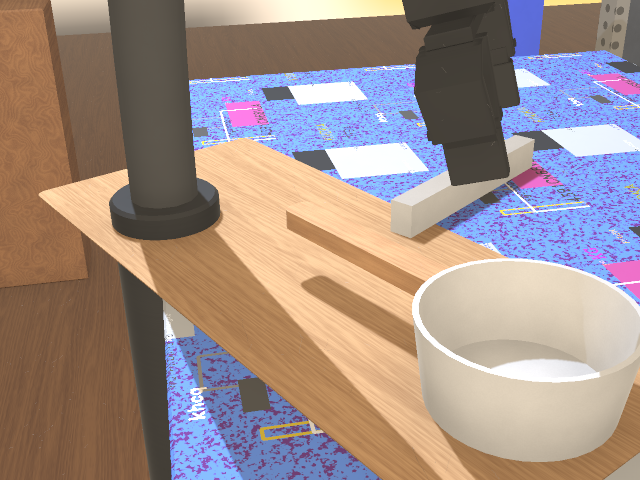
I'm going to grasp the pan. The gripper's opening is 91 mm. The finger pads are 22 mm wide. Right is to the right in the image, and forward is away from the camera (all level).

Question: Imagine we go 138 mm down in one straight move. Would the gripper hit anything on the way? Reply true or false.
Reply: true
